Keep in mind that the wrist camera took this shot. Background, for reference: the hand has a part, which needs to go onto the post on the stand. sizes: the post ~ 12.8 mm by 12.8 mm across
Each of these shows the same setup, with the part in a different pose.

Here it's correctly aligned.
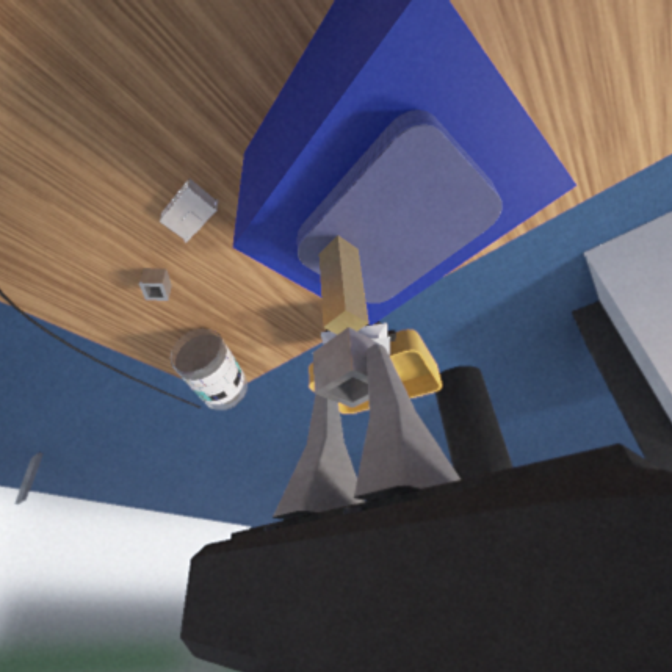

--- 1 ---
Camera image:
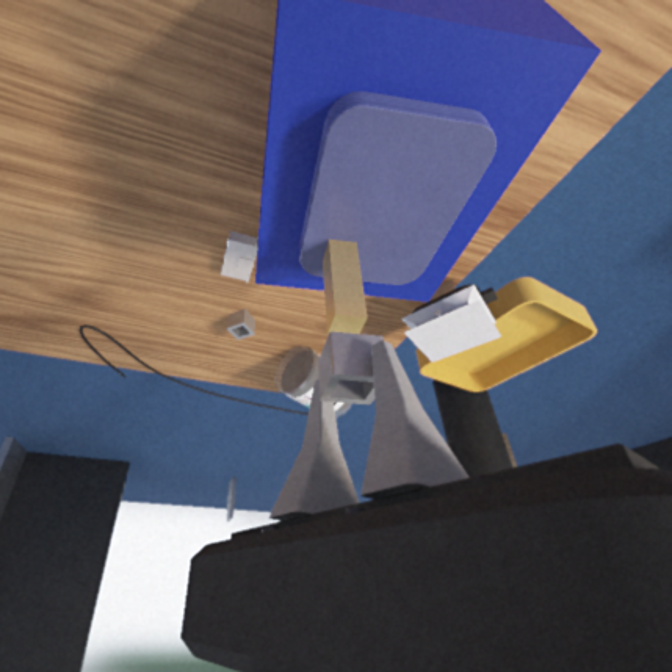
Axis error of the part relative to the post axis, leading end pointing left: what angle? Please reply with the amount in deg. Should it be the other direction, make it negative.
0

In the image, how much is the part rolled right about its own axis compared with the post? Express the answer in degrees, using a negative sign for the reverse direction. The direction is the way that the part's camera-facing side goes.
0

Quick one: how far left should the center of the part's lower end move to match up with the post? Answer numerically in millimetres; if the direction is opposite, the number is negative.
-0.1

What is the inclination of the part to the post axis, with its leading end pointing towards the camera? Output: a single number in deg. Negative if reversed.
0

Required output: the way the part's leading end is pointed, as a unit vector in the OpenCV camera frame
[0.01, -0.86, 0.51]

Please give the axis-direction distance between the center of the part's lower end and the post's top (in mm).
11.2 mm

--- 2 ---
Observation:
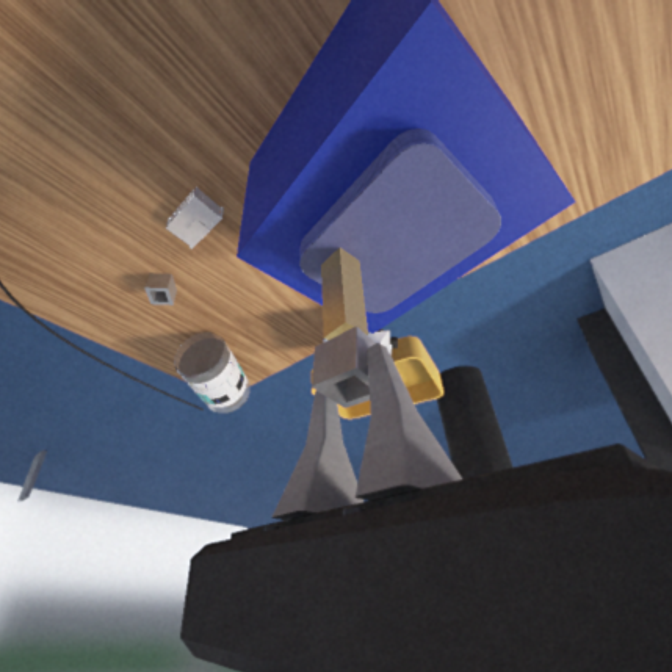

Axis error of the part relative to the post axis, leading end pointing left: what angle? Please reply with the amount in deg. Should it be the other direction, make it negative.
-4

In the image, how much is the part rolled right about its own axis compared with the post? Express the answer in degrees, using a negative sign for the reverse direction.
8

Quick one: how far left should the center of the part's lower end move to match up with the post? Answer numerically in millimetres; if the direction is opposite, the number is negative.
1.3

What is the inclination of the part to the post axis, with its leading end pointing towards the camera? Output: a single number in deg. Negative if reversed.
-2

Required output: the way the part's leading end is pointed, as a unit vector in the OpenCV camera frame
[0.11, -0.84, 0.53]

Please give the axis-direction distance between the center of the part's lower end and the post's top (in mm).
10.1 mm

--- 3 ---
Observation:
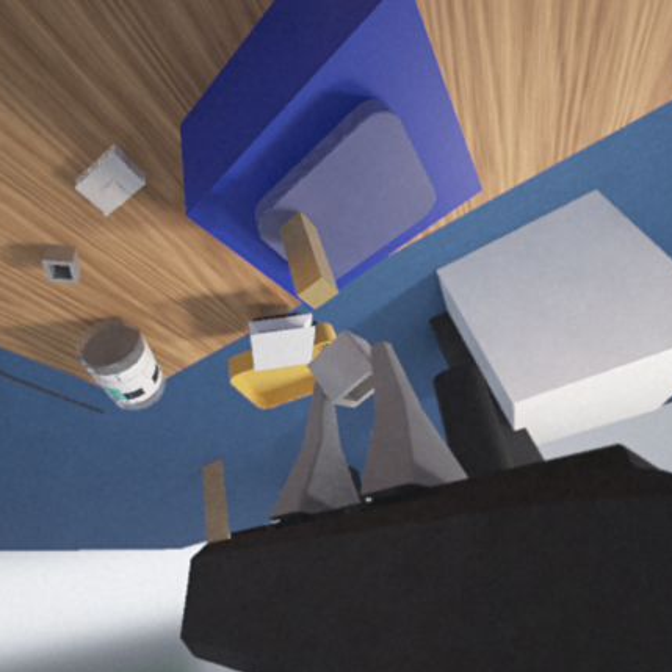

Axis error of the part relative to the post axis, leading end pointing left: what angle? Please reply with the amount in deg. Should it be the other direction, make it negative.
17

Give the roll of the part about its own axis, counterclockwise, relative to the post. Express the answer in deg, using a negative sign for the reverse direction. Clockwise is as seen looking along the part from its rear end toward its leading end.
1

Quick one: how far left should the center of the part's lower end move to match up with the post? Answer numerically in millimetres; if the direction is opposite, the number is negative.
0.1

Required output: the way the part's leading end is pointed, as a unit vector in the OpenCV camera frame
[-0.46, -0.76, 0.46]

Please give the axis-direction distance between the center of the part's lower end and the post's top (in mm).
28.3 mm

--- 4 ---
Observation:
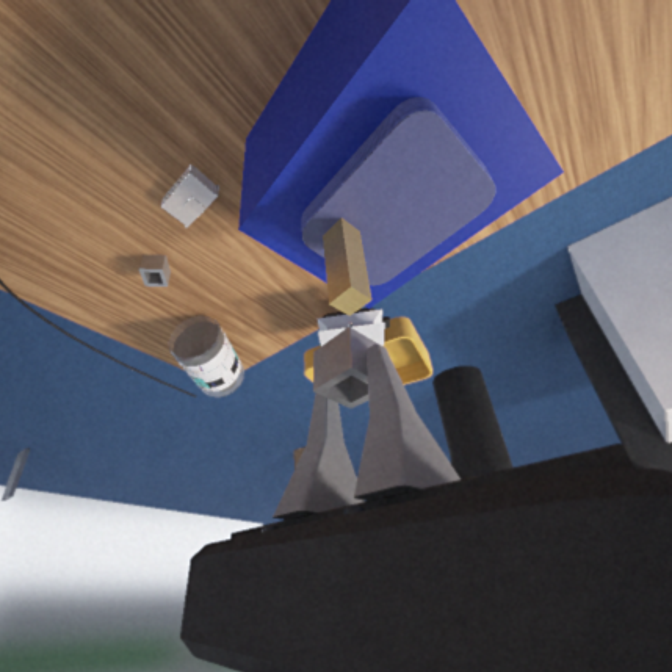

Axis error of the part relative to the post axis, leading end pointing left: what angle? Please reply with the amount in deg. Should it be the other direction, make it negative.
-3

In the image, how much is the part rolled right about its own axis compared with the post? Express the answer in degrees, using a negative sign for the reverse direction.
-1

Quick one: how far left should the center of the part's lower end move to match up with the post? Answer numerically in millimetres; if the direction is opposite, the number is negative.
-2.9

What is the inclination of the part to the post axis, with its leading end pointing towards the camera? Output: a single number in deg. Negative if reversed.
-4

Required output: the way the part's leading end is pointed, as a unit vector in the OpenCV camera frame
[0.06, -0.84, 0.54]

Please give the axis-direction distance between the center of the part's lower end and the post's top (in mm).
26.1 mm

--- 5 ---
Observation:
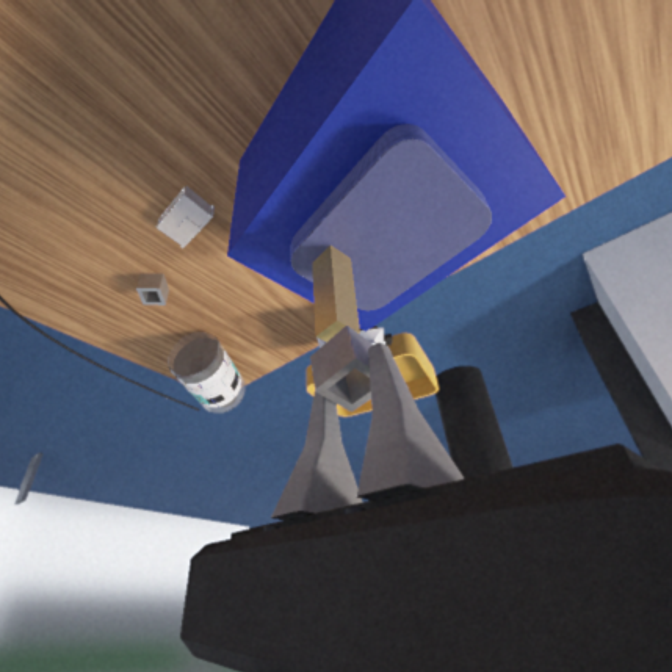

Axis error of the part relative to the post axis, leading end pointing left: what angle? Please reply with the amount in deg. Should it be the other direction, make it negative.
5

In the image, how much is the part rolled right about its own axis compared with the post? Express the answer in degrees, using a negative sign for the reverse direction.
4

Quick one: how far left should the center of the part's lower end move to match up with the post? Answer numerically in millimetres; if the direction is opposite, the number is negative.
2.3

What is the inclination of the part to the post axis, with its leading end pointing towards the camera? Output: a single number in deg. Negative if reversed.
-13

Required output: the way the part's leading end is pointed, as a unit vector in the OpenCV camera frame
[-0.04, -0.72, 0.70]

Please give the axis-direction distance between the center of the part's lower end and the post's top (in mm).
10.1 mm

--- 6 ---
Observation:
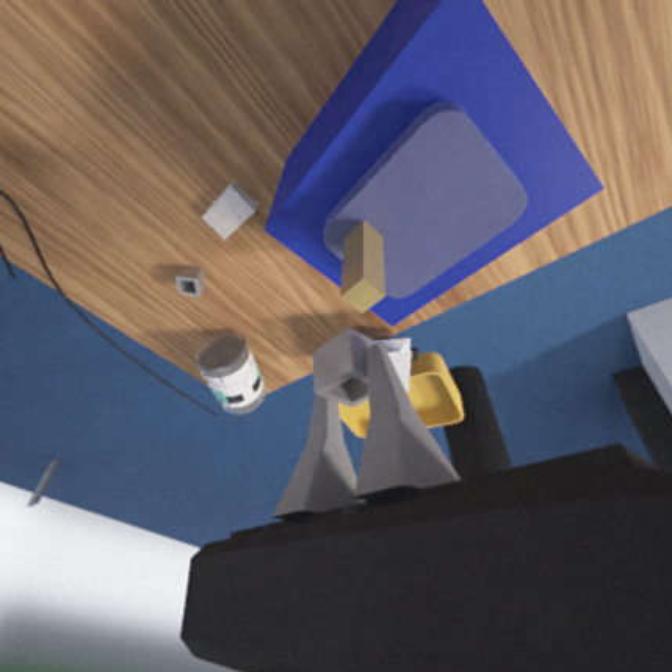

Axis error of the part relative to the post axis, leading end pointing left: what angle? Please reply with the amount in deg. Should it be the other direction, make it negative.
7

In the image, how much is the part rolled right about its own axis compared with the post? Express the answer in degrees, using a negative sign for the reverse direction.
0

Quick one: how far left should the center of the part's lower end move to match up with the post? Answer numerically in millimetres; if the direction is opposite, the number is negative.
-4.9

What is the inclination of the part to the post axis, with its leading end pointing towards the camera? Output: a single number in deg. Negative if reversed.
7

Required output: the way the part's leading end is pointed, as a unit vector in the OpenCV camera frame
[0.01, -0.86, 0.51]

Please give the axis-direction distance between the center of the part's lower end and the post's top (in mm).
24.9 mm

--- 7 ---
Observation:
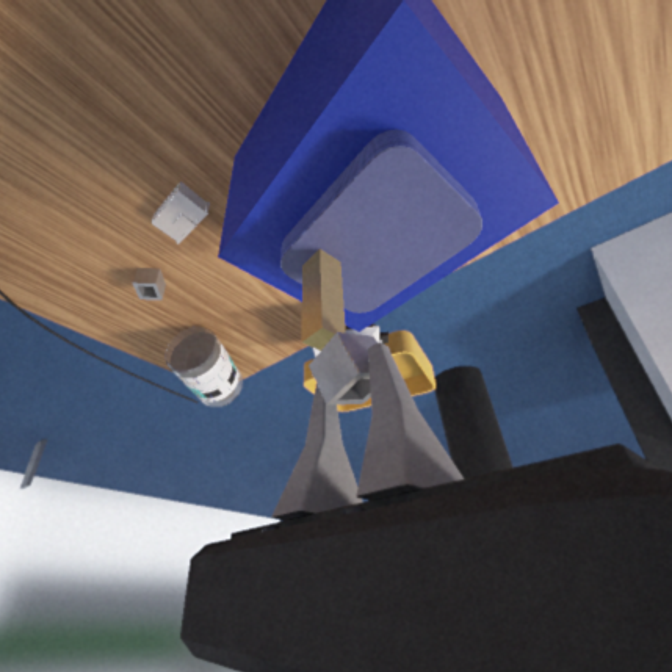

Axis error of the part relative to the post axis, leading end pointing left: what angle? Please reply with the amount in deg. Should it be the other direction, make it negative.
21

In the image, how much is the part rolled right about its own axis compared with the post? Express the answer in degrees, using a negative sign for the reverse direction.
-6

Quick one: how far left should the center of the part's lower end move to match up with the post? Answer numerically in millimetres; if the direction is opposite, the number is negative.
6.6

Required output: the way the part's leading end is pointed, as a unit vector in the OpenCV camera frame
[-0.33, -0.81, 0.48]

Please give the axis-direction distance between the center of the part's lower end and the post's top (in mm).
8.0 mm
